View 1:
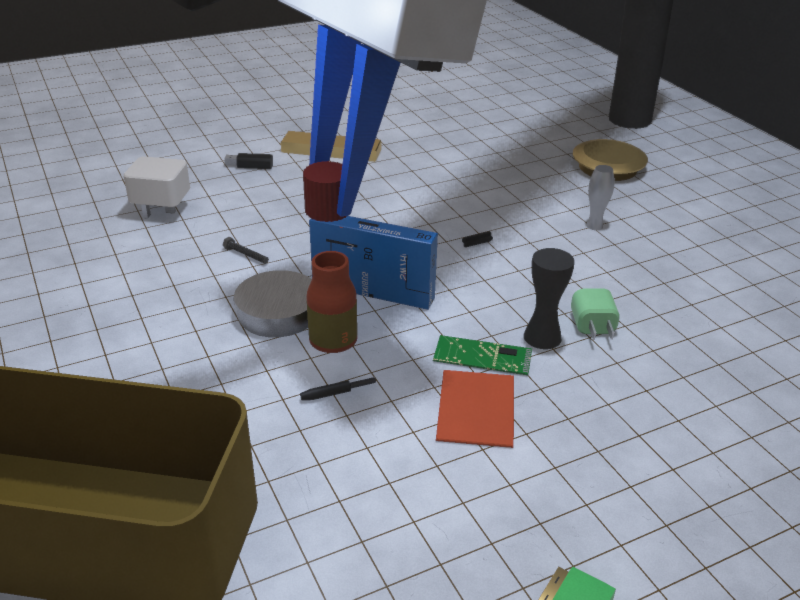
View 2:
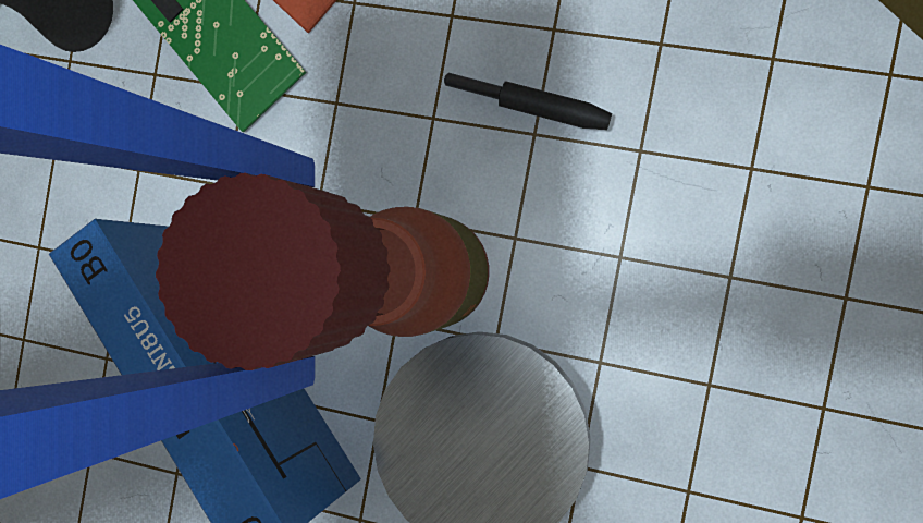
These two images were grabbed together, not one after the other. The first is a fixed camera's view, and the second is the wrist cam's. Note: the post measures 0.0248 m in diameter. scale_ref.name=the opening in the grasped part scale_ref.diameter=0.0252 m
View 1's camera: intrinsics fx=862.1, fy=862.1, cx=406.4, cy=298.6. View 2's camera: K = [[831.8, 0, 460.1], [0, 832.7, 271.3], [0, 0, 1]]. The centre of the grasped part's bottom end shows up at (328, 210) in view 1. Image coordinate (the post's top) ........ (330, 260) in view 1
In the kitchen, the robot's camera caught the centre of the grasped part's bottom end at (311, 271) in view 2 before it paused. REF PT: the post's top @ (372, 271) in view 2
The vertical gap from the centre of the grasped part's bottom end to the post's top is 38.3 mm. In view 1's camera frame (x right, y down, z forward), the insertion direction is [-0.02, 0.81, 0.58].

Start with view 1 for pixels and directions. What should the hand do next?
It's lined up and straight, so guide it straight on.
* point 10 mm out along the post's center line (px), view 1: (329, 247)
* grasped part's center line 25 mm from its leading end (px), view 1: (326, 175)
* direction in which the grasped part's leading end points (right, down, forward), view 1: [-0.02, 0.81, 0.58]
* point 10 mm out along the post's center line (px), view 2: (358, 271)
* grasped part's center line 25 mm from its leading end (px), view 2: (252, 271)
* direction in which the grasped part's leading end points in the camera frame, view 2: [0.19, 0.00, 0.98]
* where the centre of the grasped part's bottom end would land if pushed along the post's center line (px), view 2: (371, 271)
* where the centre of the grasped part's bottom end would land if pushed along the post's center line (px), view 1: (330, 260)
